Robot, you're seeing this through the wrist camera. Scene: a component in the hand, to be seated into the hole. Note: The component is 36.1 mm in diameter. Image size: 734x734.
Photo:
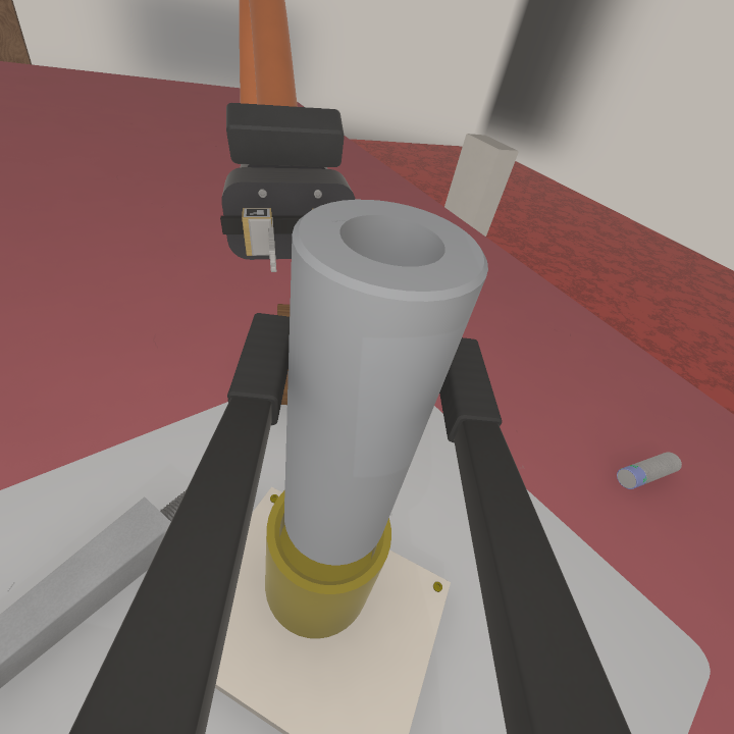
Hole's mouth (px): [330, 526]
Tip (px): [335, 512]
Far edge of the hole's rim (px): [340, 484]
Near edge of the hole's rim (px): [318, 577]
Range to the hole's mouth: 17.2 cm
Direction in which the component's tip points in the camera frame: [-0.15, 0.72, 0.68]
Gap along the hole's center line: 18 mm
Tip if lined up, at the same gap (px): [336, 503]
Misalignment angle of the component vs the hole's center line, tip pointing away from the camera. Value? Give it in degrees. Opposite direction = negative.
2
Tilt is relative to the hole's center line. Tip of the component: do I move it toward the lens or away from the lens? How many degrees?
Toward the lens, 2°
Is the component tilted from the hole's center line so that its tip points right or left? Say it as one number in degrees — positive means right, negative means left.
1
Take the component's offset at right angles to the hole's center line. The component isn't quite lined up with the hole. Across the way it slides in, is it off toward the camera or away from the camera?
toward
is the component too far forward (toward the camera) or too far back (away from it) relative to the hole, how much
too far forward, 4 mm
